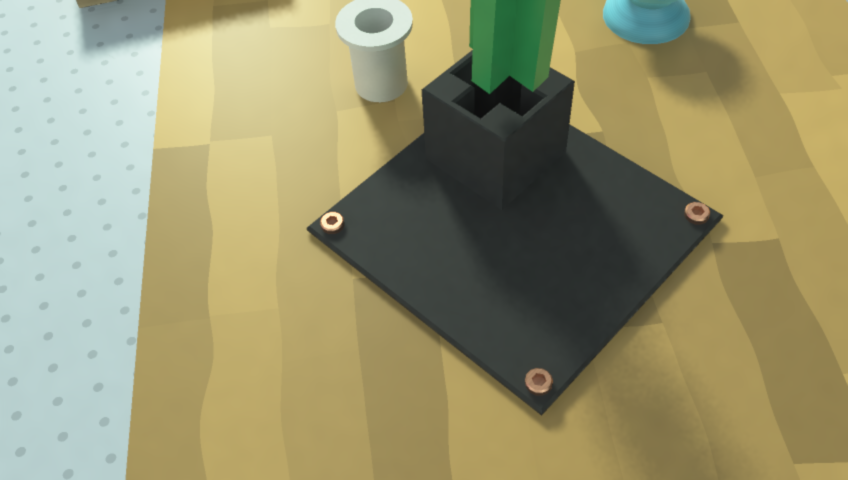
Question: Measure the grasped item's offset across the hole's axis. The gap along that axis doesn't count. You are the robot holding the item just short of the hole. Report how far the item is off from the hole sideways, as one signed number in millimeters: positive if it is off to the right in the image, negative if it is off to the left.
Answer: +2.5 mm

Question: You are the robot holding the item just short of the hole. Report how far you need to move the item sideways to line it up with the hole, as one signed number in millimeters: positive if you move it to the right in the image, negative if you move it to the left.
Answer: -2.5 mm

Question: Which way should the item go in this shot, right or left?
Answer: It should go left.

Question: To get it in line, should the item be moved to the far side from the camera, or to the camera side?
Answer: To the far side from the camera, 2.7 mm.

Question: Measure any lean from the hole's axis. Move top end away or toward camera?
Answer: away

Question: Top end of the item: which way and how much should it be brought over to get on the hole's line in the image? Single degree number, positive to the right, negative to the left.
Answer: -1.8°
